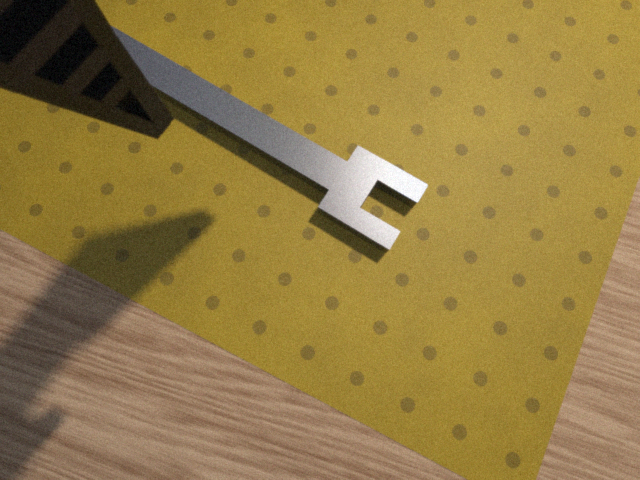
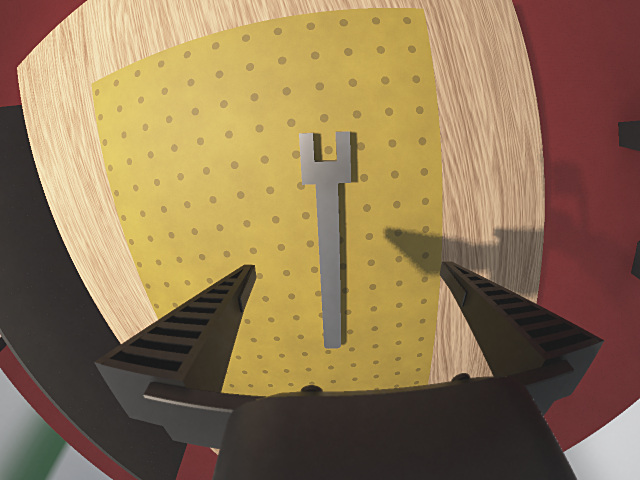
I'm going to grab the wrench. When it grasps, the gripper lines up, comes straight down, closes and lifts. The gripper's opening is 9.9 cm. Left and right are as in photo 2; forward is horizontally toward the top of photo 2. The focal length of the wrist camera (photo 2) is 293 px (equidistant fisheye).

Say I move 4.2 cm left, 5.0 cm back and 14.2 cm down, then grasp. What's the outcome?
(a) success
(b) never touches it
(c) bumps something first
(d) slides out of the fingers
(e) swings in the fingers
a

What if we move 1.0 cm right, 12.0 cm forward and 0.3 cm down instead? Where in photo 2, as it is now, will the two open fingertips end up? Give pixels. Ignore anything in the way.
(267, 29) and (472, 42)

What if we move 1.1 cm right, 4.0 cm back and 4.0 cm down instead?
(288, 294) and (425, 290)

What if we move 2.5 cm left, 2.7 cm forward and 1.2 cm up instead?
(196, 232) and (409, 229)

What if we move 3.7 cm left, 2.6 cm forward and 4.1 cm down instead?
(209, 204) and (365, 201)

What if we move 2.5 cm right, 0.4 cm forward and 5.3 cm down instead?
(307, 229) and (446, 228)

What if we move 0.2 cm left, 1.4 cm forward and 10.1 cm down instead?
(277, 198) and (395, 197)

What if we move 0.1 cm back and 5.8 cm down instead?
(272, 233) and (410, 232)

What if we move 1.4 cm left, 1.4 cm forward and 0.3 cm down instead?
(228, 244) and (417, 242)
